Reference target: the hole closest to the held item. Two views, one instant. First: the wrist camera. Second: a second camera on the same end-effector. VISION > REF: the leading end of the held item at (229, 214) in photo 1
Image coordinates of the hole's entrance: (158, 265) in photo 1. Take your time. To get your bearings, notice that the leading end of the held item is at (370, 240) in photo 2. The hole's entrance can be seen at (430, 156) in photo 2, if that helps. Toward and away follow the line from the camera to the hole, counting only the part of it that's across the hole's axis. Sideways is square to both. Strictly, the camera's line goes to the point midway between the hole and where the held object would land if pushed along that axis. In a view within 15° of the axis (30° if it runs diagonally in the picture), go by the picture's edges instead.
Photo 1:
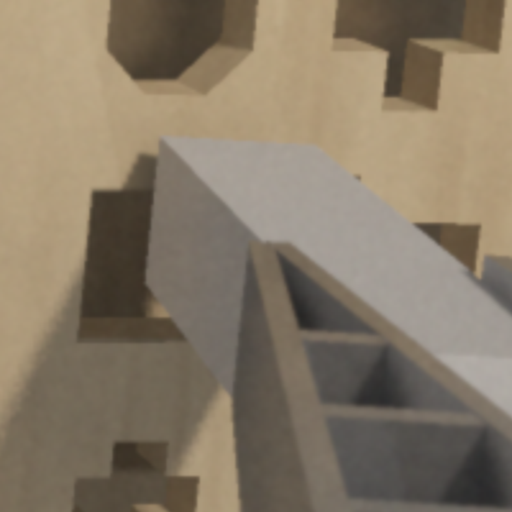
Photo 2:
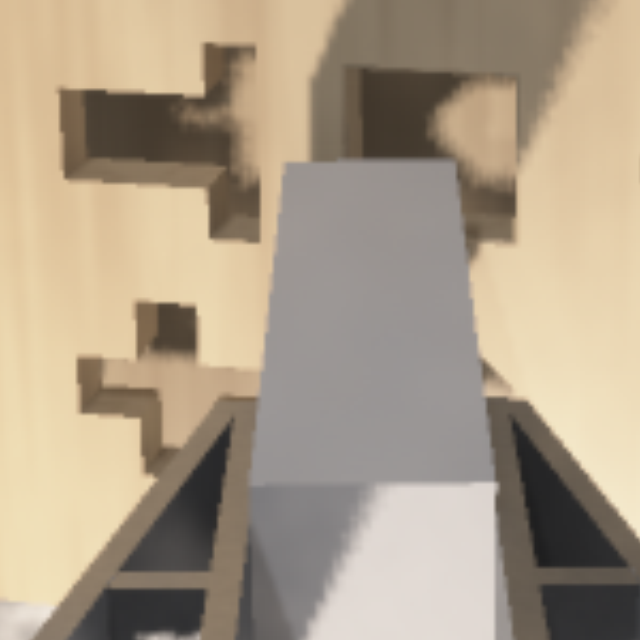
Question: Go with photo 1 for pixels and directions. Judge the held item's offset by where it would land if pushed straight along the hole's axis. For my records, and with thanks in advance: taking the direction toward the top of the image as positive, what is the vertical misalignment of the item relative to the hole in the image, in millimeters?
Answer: +7.6 mm
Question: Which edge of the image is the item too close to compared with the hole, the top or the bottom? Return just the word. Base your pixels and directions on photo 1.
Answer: top
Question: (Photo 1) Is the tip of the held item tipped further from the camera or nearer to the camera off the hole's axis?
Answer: further
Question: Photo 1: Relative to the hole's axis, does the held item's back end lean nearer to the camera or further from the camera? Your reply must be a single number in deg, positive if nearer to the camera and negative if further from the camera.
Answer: 10
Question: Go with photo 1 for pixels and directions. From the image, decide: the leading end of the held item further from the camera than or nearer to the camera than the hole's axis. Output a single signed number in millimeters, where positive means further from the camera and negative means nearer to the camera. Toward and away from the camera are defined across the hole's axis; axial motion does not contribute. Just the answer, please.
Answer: 0.6
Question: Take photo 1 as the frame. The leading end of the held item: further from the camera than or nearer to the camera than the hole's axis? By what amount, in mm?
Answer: 0.6 mm further
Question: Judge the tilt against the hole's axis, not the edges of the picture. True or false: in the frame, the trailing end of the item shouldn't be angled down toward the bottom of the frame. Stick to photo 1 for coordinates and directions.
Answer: True
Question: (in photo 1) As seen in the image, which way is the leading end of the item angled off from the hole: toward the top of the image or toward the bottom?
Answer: top
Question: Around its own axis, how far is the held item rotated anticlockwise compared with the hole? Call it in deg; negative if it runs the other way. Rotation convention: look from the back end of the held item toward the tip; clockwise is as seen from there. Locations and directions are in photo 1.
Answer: 0
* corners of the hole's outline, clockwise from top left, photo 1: (93, 191), (237, 191), (222, 338), (79, 339)
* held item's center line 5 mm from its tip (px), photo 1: (244, 230)
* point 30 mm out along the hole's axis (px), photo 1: (323, 378)
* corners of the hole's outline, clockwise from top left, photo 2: (345, 69), (516, 77), (514, 242), (347, 230)
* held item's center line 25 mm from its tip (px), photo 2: (371, 362)
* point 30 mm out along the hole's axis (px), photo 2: (353, 288)
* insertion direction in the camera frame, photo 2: [0.20, -0.30, 0.93]
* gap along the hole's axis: 4.3 mm
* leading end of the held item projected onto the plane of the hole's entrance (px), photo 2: (380, 222)
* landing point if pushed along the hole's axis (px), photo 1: (207, 201)
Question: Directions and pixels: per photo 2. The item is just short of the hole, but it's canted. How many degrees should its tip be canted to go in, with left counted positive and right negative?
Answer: -11°
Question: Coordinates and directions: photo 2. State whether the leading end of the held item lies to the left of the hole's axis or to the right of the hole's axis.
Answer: left
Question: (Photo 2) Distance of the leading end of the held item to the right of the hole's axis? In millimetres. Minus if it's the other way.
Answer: -0.8
